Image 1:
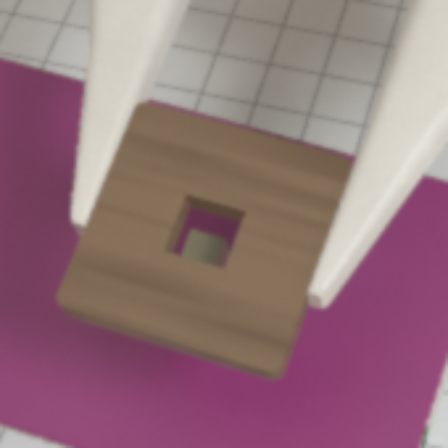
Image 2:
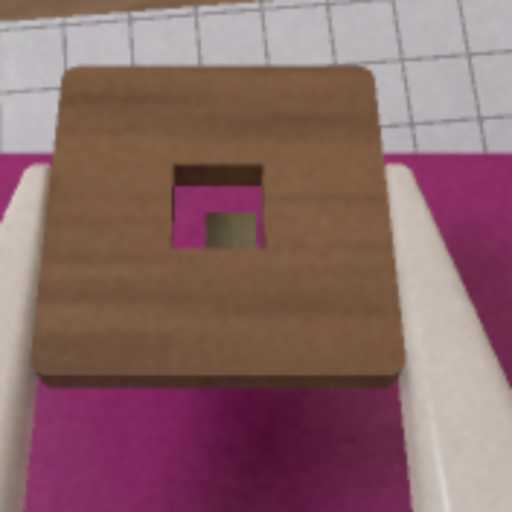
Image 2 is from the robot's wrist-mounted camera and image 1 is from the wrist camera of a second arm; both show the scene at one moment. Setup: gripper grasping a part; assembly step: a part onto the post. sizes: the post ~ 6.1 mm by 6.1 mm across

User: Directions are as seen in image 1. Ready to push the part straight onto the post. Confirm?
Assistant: Yes. It's lined up and straight, so guide it straight on.
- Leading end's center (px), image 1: (208, 243)
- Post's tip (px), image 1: (202, 250)
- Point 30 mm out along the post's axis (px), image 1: (176, 175)
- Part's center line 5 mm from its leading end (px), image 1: (205, 231)
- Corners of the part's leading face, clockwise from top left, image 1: (142, 112), (356, 172), (280, 383), (59, 314)
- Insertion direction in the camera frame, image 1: [0.11, 0.36, 0.93]
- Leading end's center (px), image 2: (218, 225)
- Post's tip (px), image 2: (231, 235)
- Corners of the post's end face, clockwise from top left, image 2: (205, 212), (255, 212), (257, 259), (205, 259)
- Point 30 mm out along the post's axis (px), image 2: (234, 95)
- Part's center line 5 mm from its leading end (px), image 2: (218, 205)
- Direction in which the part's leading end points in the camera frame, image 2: [0.00, 0.53, 0.85]
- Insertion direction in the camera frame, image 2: [0.00, 0.53, 0.85]
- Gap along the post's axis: 3.5 mm
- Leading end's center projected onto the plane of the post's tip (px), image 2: (218, 238)
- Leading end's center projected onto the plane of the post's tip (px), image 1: (211, 250)
